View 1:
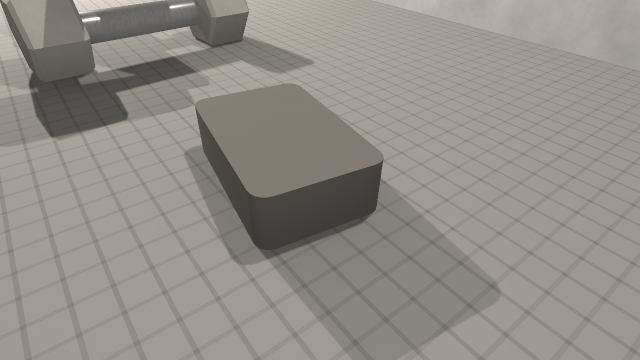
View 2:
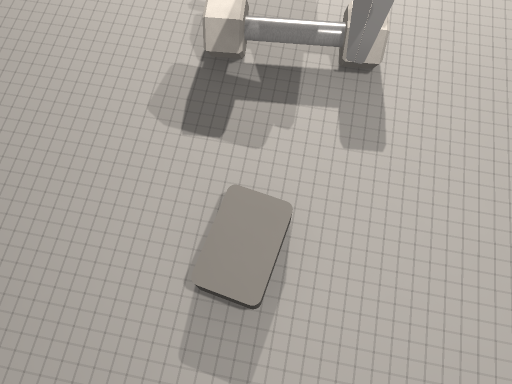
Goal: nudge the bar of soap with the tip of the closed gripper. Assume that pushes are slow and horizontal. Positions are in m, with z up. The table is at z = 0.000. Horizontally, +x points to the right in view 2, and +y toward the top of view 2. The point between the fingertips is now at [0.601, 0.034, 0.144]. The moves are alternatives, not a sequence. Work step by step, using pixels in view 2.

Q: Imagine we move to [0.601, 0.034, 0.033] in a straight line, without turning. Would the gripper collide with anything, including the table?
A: Path of the gripper's tip: [354, 60] to [330, 141]
Height above the table: 0.144 m to 0.033 m
Nothing is in the way.
Answer: No.

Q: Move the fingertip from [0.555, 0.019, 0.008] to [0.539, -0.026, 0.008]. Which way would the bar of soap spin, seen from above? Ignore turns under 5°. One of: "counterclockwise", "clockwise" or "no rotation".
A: Center of mass: [244, 245]
Path: [279, 168] to [262, 213]
Looking along the push, its line passes 0.004 m left of the center of mass.
That leaves almost no lever to turn it.
Answer: no rotation

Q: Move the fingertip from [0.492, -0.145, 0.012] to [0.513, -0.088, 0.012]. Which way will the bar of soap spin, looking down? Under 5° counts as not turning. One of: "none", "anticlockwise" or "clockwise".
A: Center of mass: [244, 245]
Path: [204, 354] to [232, 281]
Looking along the push, its line passes 0.001 m right of the center of mass.
That leaves almost no lever to turn it.
Answer: none
